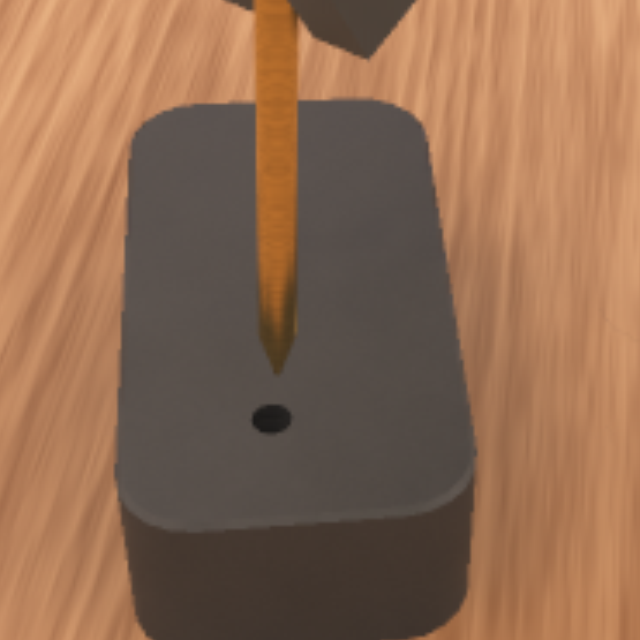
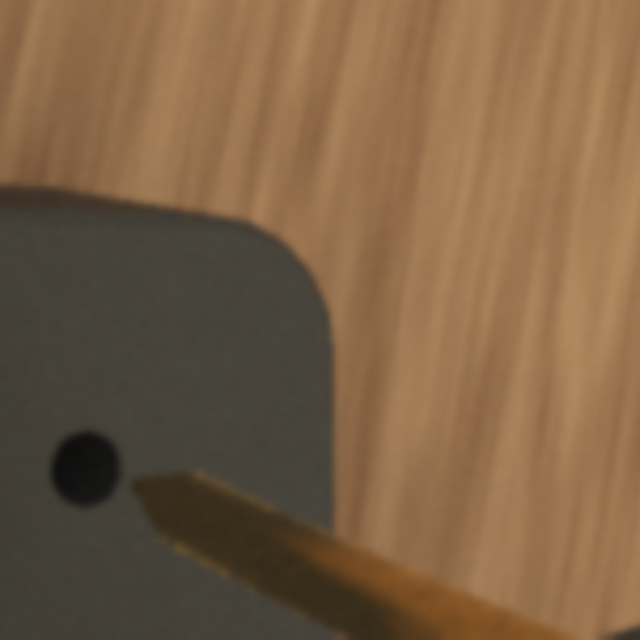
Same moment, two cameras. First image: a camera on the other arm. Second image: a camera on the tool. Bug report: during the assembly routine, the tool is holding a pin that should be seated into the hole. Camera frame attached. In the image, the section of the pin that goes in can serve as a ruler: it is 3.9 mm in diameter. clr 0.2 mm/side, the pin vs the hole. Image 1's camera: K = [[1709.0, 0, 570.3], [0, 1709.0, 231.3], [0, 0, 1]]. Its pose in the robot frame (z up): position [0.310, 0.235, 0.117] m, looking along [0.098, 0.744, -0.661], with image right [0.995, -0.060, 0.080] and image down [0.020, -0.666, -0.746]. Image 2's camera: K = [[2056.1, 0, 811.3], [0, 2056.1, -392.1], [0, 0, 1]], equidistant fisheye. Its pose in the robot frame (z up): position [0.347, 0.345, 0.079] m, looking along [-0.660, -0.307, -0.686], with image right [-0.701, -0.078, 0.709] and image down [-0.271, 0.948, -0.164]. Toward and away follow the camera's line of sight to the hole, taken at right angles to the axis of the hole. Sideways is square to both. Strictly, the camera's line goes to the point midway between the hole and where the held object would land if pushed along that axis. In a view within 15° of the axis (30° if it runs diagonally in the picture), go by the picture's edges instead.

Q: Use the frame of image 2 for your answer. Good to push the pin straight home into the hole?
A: Not yet. Swing the pin's rear end 2.5 deg up in the image, pivoting on its leading end. Move the pin 1 mm away from the camera. Then slide it straight in.
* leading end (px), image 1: [277, 374]
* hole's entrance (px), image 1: [271, 418]
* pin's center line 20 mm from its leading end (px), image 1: [277, 227]
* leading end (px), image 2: [135, 483]
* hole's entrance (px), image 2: [86, 469]
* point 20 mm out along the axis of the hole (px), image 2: [273, 546]
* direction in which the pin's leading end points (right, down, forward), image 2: [-0.69, 0.14, 0.71]
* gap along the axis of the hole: 8 mm
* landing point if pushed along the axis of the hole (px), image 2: [71, 457]
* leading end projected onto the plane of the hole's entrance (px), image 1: [280, 423]

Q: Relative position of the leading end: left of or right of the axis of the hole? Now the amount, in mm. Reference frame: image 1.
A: right, 1 mm

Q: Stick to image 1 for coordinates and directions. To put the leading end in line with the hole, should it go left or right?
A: left

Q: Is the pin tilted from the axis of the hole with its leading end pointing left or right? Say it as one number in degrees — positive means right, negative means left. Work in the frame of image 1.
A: -1.8

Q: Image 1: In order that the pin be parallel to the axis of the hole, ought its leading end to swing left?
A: no
